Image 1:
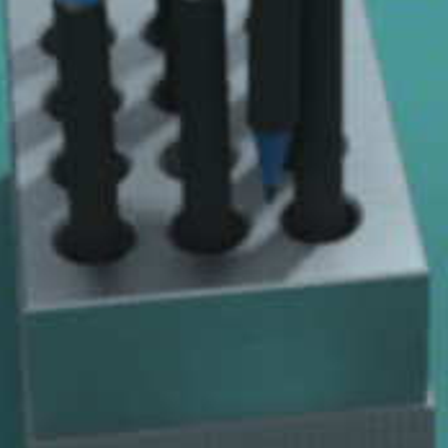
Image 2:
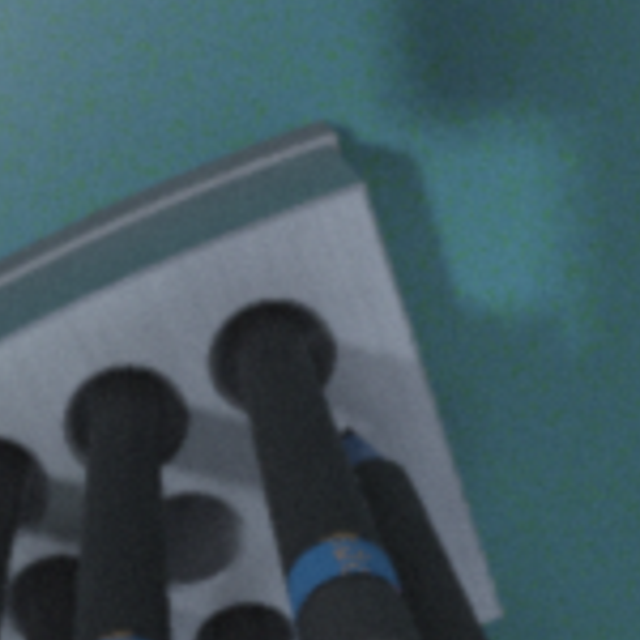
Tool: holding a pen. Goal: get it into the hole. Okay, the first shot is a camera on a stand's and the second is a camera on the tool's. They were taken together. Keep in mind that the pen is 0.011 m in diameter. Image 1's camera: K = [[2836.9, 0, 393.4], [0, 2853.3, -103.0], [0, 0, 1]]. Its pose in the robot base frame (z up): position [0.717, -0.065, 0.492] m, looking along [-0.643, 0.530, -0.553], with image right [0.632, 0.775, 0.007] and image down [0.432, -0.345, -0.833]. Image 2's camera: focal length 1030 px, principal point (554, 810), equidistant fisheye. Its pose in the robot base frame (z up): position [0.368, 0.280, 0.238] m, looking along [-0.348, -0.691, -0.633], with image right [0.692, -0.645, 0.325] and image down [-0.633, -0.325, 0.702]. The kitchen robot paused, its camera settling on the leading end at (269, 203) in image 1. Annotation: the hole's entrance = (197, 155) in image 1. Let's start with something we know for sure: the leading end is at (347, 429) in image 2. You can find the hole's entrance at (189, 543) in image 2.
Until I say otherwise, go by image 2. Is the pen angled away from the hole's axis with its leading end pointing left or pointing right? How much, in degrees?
1° right

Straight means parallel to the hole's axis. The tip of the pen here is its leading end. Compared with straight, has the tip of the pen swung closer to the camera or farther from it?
farther

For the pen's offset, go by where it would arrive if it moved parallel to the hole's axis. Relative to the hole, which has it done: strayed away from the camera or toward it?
toward

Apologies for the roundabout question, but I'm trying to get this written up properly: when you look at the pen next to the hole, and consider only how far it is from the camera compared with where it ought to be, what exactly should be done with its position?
Move it farther from the camera
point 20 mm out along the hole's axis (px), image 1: (195, 84)
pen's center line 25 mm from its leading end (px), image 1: (272, 110)
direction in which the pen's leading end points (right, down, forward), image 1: [-0.04, 0.84, 0.54]
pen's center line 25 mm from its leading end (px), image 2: (376, 502)
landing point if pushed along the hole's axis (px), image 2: (336, 403)
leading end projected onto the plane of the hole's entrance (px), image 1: (270, 239)

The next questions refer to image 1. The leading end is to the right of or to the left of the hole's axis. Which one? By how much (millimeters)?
15.7 mm right

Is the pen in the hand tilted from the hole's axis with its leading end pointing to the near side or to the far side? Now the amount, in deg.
0°
